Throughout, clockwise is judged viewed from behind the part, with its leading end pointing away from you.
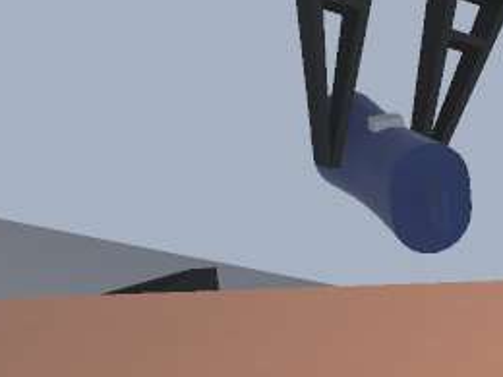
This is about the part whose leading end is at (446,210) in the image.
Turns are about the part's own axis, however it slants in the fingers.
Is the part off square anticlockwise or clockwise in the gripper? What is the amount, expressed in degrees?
23° clockwise
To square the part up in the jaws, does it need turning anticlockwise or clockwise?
anticlockwise
